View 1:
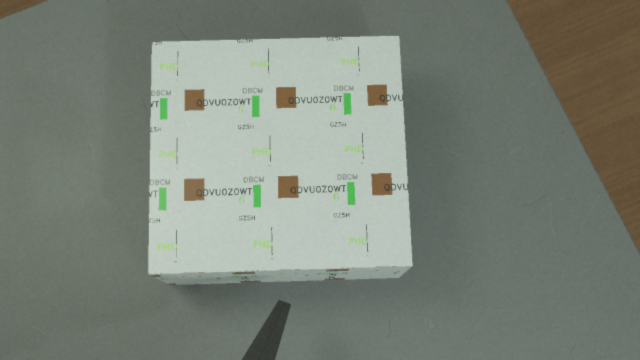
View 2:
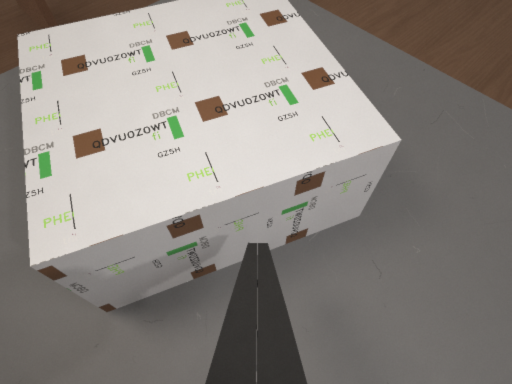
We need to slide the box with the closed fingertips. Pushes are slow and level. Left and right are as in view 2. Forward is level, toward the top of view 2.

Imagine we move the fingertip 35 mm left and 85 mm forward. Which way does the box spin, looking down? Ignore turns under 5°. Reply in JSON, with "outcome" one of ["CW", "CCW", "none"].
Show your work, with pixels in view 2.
The push goes from [257, 255] to [203, 132].
In view 2, it goes mostly up.
The center of mass is at [197, 130]. Projected to the push's height, it's at [191, 102].
The push's line passes through the center of mass.
Pushing up, through the center of mass, slides it with almost no turn.
Answer: {"outcome": "none"}

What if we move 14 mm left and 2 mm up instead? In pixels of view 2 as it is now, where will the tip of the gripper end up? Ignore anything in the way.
[231, 253]

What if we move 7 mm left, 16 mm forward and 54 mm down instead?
[247, 261]
